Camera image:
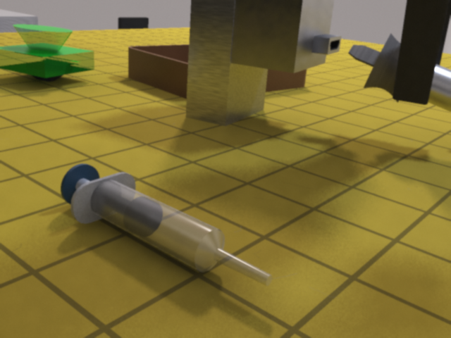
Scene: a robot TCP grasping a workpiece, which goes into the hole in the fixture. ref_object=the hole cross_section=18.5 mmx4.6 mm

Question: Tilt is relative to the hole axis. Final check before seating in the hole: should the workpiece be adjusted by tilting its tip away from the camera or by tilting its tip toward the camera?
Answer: It should be adjusted by tilting its tip 10° away from the camera.
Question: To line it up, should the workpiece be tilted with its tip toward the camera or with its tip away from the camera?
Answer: Tilt it 10° with its tip away from the camera.
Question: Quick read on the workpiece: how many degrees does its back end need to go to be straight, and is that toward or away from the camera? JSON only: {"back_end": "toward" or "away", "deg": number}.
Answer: {"back_end": "toward", "deg": 10}
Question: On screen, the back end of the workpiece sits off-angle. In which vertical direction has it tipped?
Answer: Down
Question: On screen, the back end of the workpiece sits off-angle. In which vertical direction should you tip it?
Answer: Up
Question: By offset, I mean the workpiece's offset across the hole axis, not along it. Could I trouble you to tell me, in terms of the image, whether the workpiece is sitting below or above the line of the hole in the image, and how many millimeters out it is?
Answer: Below, 1.4 mm
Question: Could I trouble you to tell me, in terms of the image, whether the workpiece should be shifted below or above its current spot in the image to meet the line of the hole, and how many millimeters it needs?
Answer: Above, 1.4 mm
